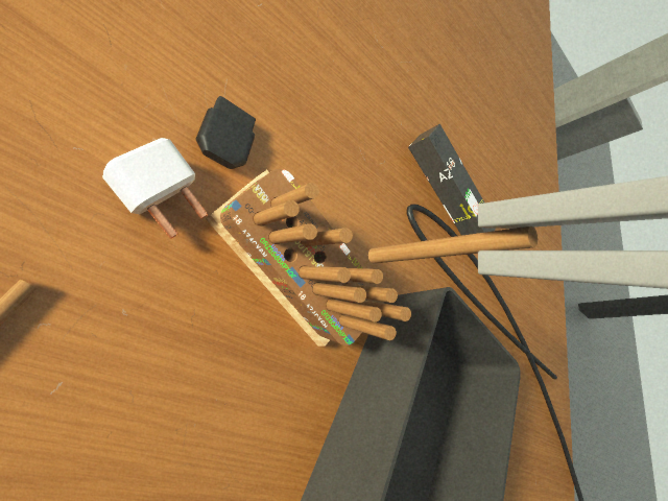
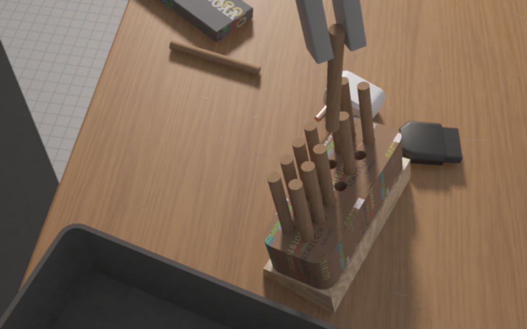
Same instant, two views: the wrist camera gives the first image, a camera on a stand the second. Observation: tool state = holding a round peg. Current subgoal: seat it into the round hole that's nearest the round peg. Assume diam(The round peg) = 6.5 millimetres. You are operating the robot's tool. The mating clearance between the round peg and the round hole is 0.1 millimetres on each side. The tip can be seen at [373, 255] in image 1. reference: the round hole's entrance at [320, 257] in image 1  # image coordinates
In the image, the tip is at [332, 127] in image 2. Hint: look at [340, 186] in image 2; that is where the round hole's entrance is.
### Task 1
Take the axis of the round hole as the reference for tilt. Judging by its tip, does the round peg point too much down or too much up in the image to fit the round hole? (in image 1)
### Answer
down

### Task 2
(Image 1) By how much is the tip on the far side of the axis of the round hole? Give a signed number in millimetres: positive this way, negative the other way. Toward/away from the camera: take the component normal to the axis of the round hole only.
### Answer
2.4

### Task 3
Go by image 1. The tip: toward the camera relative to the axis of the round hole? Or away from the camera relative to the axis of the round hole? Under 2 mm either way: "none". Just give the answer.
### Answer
Away

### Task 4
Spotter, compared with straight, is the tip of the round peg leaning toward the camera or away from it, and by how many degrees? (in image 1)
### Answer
Toward the camera, 11°

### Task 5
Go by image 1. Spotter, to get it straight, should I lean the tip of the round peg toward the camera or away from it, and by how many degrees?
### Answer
Away from the camera, 11°
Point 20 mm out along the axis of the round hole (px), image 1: [338, 256]
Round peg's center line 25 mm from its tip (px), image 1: [421, 250]
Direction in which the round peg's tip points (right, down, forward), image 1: [-0.63, 0.10, 0.77]
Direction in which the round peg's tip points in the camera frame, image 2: [0.06, 0.54, 0.84]
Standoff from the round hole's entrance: 46.5 mm
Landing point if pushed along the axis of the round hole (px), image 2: [342, 189]
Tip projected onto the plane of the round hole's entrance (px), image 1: [324, 257]

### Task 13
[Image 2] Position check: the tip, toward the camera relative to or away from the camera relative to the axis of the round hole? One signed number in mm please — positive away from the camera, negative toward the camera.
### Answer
-2.3

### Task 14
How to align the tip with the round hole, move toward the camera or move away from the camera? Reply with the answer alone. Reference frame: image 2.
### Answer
Away
